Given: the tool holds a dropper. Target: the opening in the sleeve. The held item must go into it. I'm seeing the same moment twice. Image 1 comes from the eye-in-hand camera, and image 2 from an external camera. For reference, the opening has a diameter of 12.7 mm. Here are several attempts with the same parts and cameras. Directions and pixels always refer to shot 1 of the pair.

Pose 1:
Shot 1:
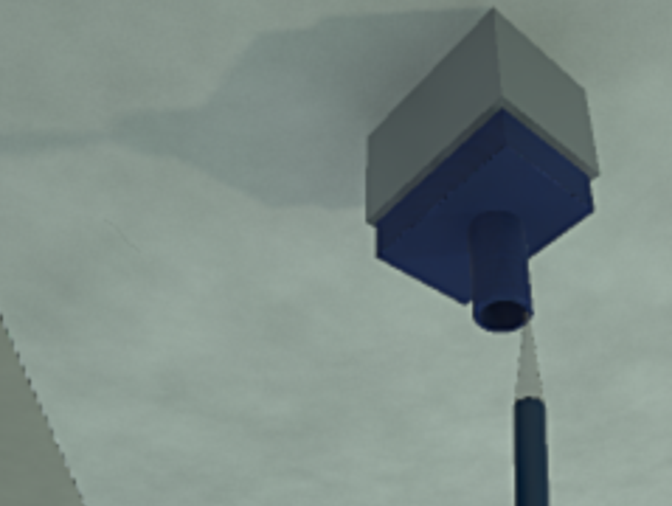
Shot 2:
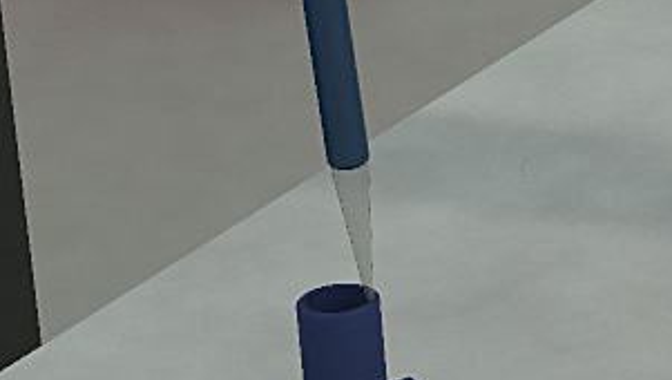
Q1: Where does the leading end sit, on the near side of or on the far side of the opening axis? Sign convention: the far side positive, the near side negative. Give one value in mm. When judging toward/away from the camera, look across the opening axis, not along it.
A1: -0.4

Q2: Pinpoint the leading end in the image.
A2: [526, 313]

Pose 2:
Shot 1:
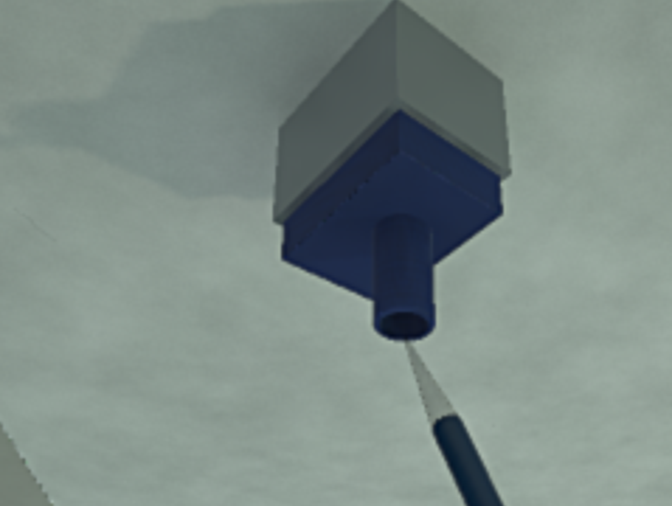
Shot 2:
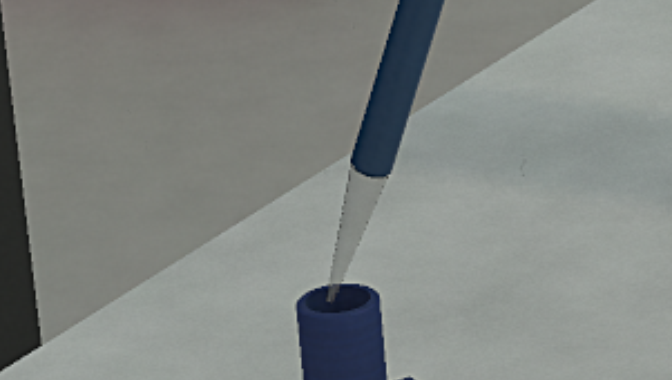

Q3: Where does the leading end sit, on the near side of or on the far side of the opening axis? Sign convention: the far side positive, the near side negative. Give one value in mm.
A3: 4.4

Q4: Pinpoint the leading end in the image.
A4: [406, 340]

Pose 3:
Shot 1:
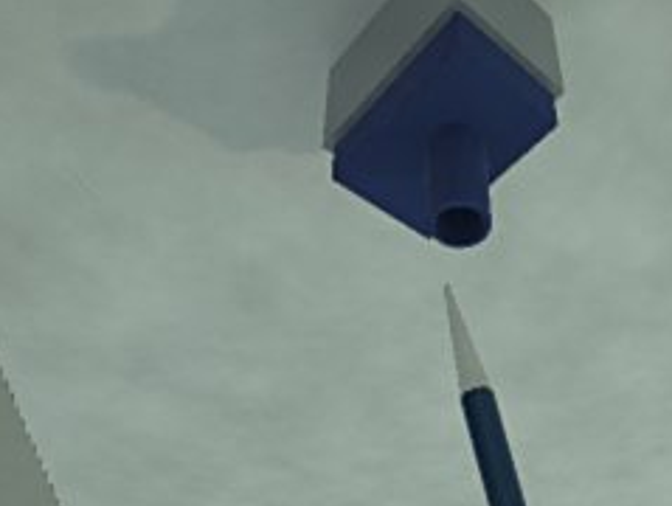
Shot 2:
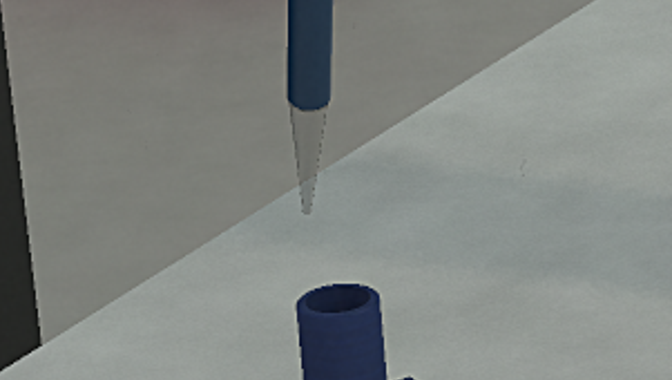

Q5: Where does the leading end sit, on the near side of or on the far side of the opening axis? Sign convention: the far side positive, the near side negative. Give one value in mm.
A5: 1.5

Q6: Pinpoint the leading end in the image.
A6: [446, 285]

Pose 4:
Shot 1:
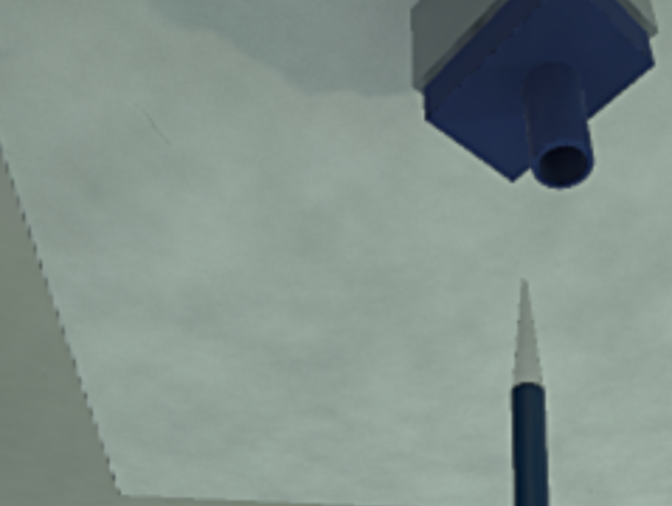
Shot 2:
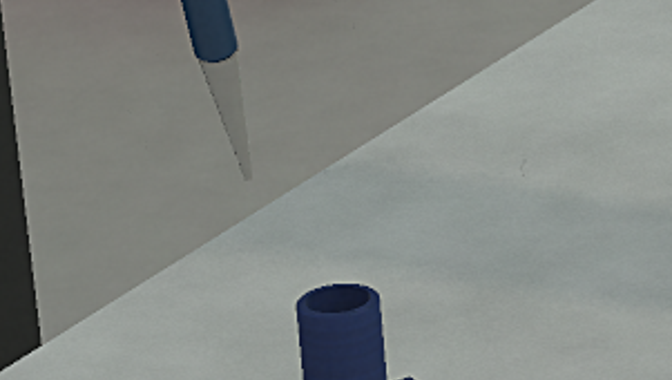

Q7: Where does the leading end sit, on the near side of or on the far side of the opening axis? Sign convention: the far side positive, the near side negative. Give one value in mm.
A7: 8.0

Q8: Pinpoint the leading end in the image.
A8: [524, 280]

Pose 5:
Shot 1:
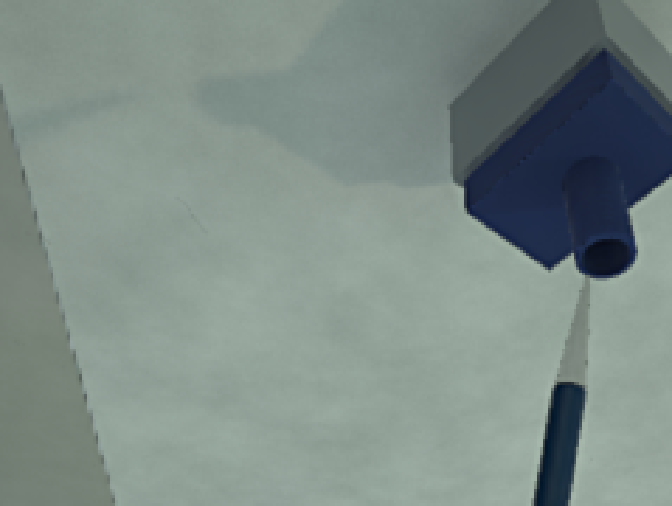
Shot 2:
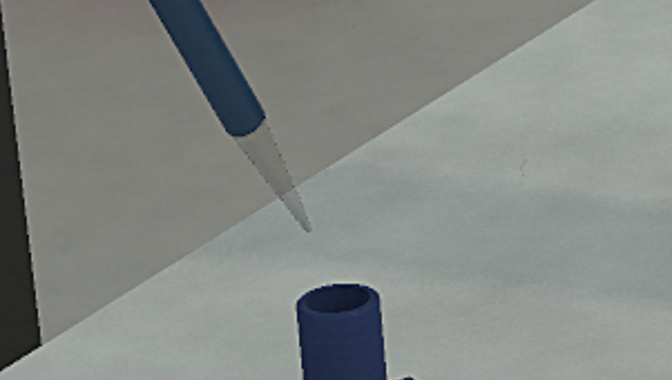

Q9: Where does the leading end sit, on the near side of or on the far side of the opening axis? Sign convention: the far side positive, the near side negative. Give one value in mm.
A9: -6.6

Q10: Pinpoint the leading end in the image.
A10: [588, 277]

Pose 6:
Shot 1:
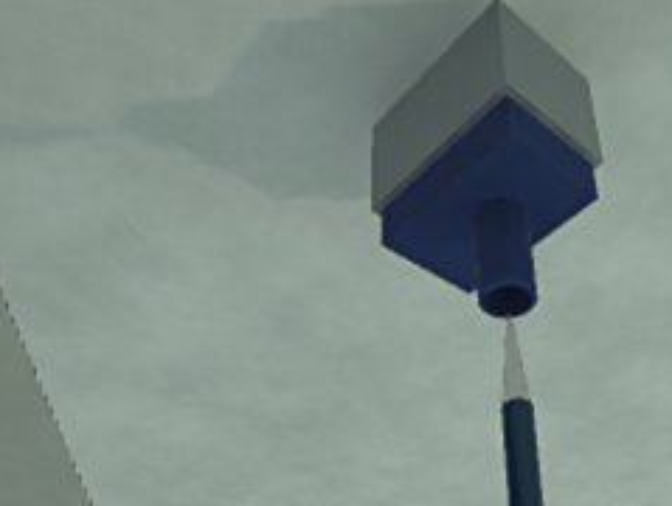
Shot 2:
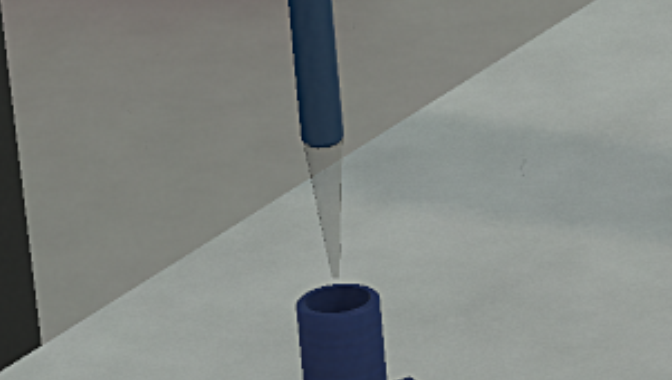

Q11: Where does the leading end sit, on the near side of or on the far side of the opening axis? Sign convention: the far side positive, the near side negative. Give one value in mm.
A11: 0.0

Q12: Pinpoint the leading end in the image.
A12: [509, 315]
